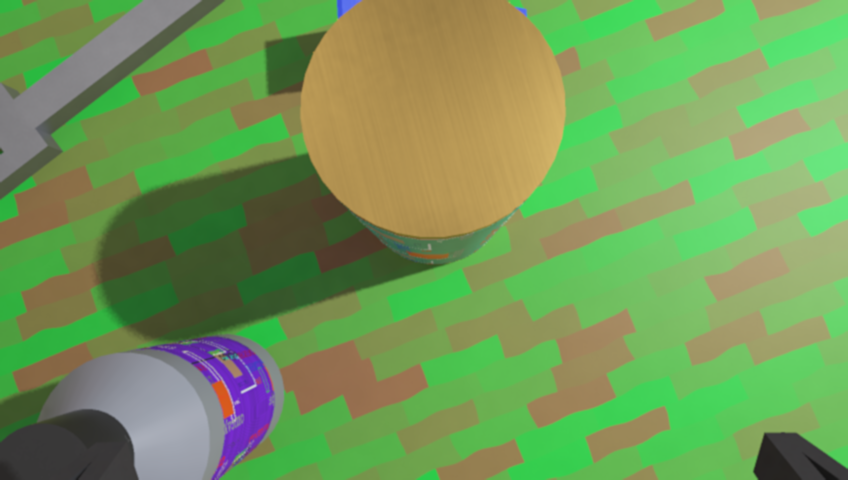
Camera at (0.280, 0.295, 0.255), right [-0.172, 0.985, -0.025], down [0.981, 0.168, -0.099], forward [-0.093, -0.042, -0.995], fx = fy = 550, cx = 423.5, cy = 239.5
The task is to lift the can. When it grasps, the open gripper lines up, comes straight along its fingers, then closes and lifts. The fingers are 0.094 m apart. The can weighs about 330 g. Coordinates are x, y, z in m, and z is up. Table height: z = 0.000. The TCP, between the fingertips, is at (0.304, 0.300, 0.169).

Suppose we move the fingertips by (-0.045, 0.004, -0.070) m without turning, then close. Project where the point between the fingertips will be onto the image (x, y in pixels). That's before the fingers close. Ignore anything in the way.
(480, 226)

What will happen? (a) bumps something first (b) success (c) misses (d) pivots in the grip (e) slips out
e

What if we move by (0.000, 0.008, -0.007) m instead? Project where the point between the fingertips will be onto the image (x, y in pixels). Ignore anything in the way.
(491, 453)

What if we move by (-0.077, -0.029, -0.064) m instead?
(384, 92)

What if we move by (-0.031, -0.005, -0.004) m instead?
(440, 249)

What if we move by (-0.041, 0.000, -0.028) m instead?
(475, 217)
